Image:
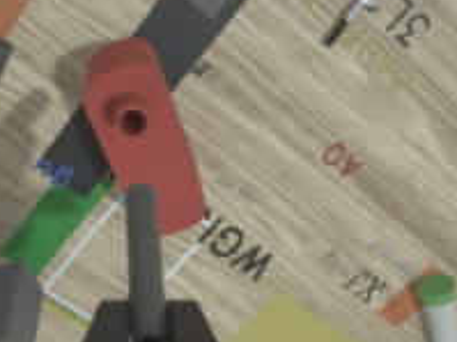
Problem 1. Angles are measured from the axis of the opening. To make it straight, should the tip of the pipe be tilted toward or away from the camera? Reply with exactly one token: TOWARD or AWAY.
AWAY
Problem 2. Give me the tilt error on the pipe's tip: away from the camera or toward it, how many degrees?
Toward the camera, 16.9°
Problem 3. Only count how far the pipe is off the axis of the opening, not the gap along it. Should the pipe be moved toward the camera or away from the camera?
toward the camera
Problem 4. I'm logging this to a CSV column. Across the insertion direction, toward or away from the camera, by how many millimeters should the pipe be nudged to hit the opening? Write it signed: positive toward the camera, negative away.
1.7
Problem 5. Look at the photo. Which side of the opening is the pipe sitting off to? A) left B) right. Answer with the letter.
B
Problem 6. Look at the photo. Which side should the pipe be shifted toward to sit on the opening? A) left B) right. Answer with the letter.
A
